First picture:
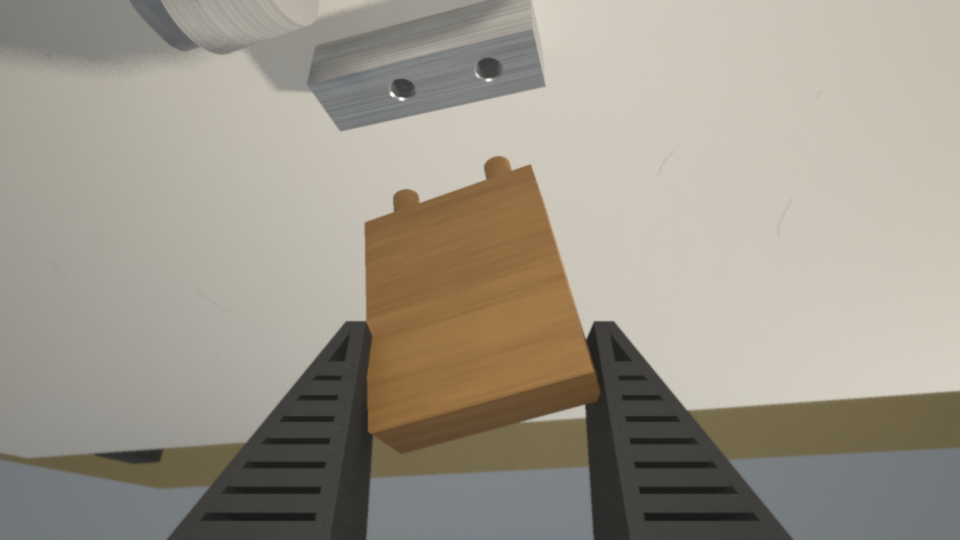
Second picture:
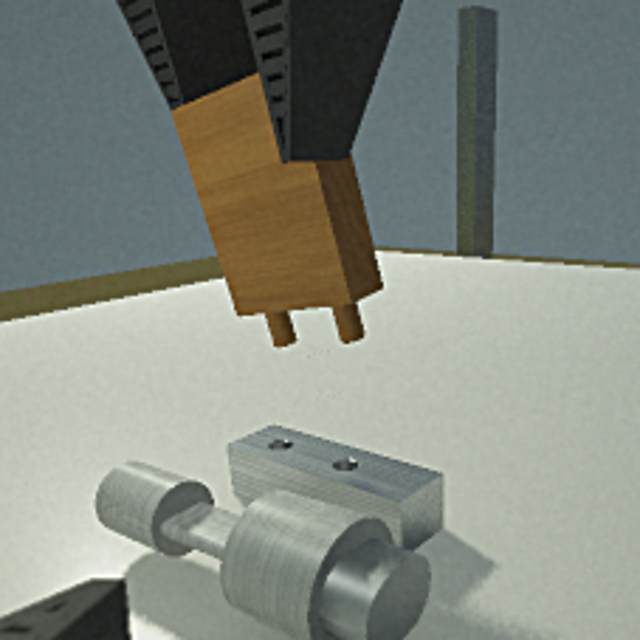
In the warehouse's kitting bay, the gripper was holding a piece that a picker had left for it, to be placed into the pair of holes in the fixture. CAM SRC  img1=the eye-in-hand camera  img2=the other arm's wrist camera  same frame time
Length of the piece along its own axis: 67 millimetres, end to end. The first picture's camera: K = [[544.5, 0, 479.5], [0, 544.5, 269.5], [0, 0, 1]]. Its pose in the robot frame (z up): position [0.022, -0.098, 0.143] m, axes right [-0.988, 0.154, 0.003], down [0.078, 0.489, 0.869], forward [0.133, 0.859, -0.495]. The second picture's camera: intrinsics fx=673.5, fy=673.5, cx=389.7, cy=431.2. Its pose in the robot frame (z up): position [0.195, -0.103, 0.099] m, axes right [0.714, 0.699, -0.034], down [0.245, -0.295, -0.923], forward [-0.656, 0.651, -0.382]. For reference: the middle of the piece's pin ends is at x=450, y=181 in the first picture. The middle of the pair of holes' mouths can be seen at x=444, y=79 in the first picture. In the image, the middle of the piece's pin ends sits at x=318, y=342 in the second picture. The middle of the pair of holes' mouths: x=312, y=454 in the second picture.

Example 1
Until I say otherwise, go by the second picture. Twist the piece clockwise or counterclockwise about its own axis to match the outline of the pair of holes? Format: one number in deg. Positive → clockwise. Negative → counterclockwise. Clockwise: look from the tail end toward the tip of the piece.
2
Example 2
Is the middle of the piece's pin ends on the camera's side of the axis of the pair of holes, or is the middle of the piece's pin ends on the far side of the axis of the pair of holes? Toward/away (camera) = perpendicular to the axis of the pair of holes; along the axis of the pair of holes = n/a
far side
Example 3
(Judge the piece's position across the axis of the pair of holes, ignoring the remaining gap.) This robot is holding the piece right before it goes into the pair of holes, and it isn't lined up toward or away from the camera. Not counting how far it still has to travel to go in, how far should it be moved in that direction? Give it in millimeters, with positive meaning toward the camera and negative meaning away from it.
+4.9 mm
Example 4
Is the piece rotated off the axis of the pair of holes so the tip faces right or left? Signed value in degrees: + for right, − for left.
11
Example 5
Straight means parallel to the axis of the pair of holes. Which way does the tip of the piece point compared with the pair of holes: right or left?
Right
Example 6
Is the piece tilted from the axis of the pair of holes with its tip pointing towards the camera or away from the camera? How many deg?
3 degrees towards
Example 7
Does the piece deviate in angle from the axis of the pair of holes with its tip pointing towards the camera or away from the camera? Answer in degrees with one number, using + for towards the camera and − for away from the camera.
3
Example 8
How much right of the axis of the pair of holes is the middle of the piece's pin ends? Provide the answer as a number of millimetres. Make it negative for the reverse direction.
4.2
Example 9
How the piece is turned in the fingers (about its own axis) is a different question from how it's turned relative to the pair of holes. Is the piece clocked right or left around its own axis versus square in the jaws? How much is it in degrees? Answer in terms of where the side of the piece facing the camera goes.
19 degrees right
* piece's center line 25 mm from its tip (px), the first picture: x=461, y=251
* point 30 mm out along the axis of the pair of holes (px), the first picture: x=441, y=159
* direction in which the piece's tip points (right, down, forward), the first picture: [-0.14, -0.78, 0.61]
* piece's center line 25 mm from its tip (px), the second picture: x=293, y=254
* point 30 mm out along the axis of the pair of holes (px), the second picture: x=304, y=356
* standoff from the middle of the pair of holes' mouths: 32.5 mm
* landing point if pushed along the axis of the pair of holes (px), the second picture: x=326, y=446
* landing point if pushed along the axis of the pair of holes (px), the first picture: x=453, y=96
